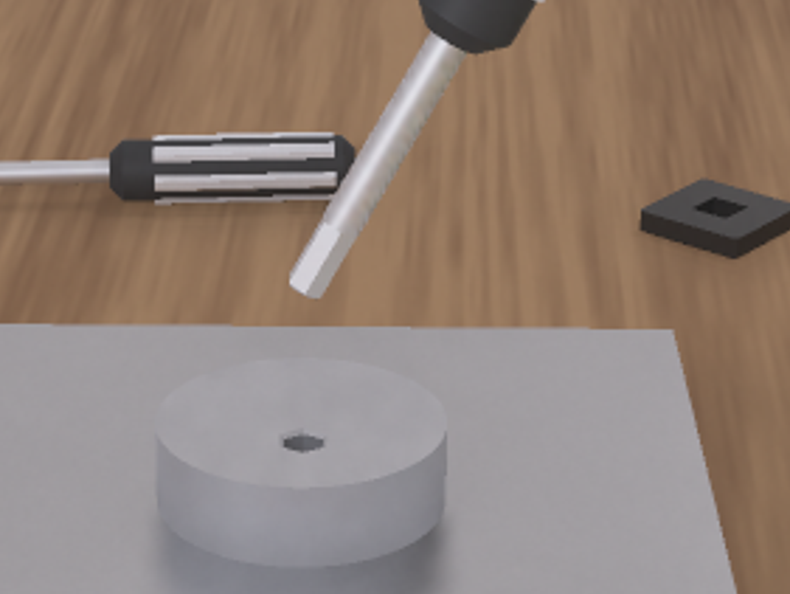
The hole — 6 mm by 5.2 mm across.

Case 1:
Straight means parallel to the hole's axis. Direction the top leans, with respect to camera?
Away from the camera.

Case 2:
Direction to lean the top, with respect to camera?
Toward the camera.

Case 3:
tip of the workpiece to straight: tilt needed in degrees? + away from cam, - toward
+2°

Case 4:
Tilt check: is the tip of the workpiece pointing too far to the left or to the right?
left

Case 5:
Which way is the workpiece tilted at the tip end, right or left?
Left

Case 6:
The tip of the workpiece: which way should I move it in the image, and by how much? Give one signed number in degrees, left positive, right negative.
-29°
